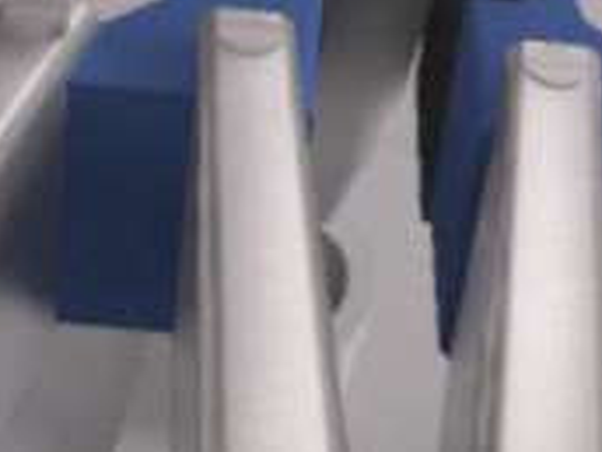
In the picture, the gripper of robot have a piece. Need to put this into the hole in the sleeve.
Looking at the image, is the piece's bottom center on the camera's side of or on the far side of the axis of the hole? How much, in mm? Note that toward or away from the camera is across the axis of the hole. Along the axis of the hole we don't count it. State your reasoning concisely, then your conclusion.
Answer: Bottom at (324,216), hole at (295,275)
Gap along the axis ≈ 0.6 mm
Pushed straight in, it lands at (323,218)
Its miss has a component of 62.1 px away from the camera
Scale that way ≈ 7.92 px/mm
Offset = 62.1 / 7.92 = 7.8 mm
Answer: 7.8 mm to the far side

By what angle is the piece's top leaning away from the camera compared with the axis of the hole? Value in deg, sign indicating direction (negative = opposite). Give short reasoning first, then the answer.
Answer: If it were straight, the piece would be seen about 24° from end-on
It's seen about 20° from end-on
Its top leans 24 - 20 = 4° towards the camera, so its bottom points away from the camera
Answer: -4

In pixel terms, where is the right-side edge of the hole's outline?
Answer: (348,287)
